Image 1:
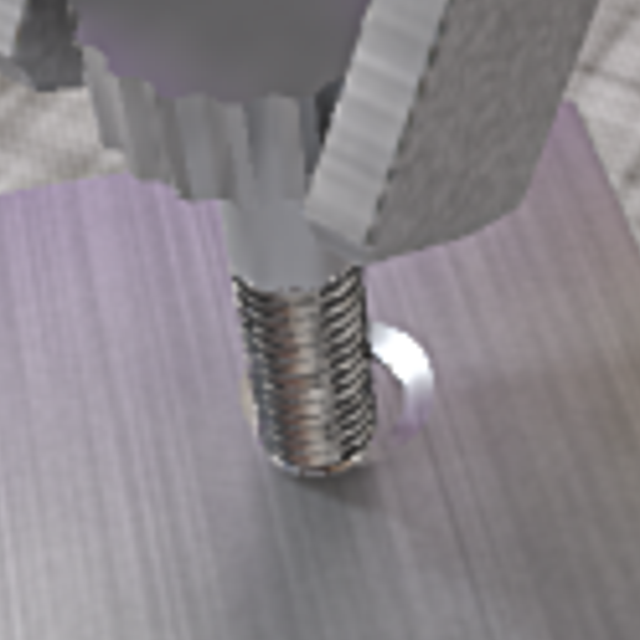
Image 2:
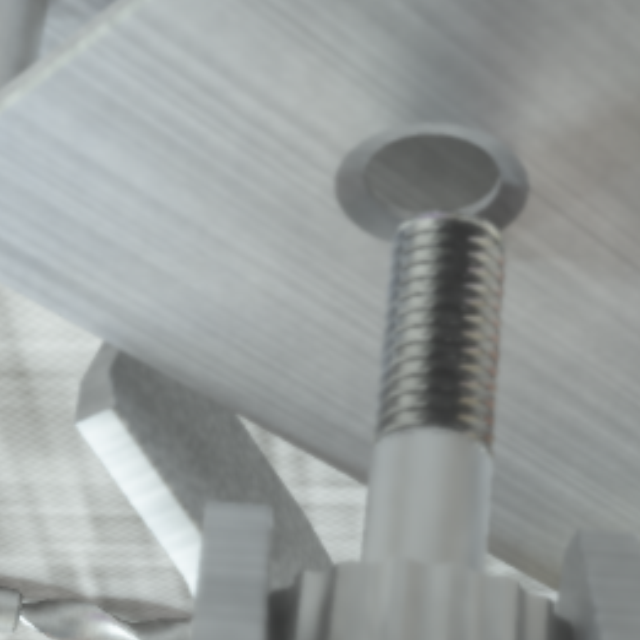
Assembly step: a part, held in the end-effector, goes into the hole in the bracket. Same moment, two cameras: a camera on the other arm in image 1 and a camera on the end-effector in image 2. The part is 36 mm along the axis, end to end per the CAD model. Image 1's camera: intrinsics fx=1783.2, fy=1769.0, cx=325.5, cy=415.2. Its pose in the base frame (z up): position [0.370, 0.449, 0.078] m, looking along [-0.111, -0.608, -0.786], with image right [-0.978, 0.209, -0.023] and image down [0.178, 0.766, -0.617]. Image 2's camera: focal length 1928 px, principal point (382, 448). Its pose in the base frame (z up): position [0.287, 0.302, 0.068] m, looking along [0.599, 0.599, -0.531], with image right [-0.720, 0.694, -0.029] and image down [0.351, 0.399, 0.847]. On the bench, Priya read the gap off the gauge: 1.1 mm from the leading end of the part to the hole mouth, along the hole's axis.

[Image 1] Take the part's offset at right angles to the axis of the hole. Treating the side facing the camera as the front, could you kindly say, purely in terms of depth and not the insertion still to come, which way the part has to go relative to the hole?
Toward the back
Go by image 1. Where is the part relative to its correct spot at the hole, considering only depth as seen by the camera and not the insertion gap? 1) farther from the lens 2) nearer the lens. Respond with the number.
2
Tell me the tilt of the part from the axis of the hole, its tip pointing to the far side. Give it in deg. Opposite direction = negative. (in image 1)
-1.0
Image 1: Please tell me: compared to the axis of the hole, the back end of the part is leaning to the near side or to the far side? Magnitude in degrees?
far side, 1.0 degrees
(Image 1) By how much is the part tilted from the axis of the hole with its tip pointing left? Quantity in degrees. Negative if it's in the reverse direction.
-3.1
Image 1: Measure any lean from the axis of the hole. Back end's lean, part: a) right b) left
b
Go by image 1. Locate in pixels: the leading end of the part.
(318, 431)
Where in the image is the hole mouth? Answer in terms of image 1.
(337, 389)
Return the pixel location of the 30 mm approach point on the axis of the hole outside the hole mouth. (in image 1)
(326, 42)
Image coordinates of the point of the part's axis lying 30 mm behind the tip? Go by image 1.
(271, 77)
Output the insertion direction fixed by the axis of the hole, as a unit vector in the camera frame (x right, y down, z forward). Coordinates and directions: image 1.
[0.02, 0.62, 0.79]
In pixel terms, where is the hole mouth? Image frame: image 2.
(431, 188)
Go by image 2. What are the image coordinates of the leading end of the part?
(449, 243)
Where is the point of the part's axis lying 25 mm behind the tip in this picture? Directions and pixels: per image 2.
(422, 564)
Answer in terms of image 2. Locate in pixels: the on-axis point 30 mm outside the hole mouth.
(423, 584)
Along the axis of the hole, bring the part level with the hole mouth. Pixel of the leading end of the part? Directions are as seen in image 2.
(449, 230)
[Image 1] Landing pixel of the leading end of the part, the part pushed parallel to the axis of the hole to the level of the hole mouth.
(319, 441)
